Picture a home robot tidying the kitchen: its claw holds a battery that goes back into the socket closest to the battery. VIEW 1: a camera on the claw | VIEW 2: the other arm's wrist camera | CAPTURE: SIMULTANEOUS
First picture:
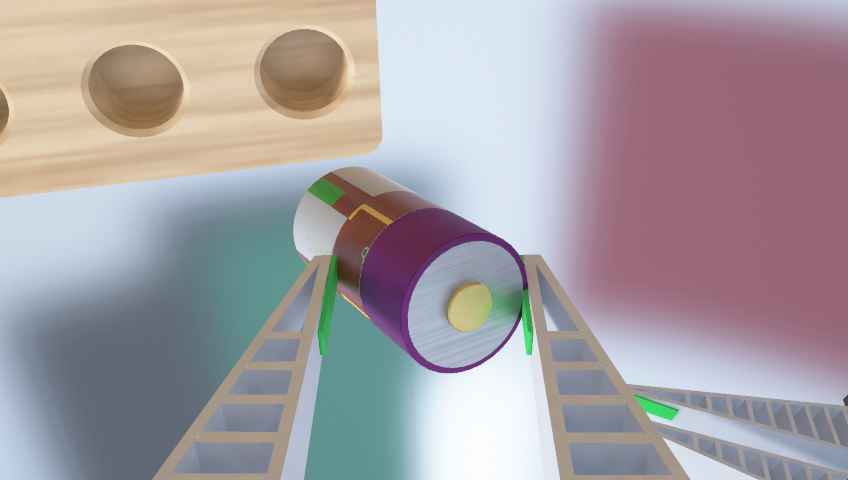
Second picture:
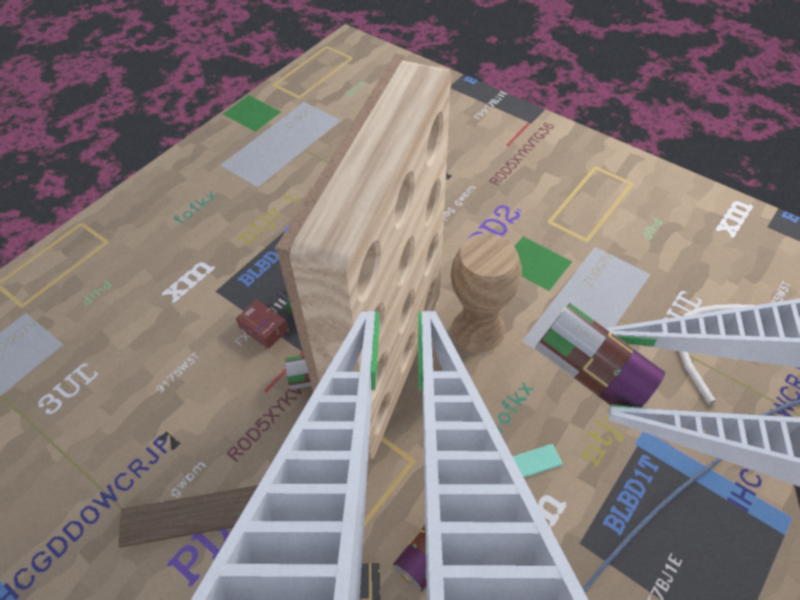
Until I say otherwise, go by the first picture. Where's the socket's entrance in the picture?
[305, 73]

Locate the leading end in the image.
[348, 223]

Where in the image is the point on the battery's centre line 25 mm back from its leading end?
[400, 259]

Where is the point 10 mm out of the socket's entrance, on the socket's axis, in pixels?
[308, 86]

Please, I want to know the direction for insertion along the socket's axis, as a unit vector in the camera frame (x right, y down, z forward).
[-0.21, -0.55, 0.81]

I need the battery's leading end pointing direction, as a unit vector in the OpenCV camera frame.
[-0.49, -0.30, 0.82]

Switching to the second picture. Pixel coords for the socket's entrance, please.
[369, 271]

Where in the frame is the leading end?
[551, 325]

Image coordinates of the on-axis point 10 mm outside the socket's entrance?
[389, 276]

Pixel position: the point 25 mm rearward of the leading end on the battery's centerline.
[597, 359]

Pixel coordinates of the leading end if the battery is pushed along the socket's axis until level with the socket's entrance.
[368, 274]

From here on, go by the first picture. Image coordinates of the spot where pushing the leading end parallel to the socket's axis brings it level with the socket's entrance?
[308, 69]

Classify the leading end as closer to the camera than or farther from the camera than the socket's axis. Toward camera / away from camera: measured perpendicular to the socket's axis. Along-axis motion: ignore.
Closer

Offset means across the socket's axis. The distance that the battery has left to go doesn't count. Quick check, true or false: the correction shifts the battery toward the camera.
False

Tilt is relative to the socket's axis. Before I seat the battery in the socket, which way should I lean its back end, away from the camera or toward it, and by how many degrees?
Away from the camera, by 10.1 degrees.

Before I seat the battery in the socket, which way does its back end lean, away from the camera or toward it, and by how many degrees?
Toward the camera, by 10.1 degrees.

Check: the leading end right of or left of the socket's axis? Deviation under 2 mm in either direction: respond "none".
none

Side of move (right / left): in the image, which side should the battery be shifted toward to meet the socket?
Left

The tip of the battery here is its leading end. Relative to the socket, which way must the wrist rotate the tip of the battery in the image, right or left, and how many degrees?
Right, 19.1 degrees

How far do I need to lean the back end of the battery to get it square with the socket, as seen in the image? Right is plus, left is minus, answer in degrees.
-19.1°
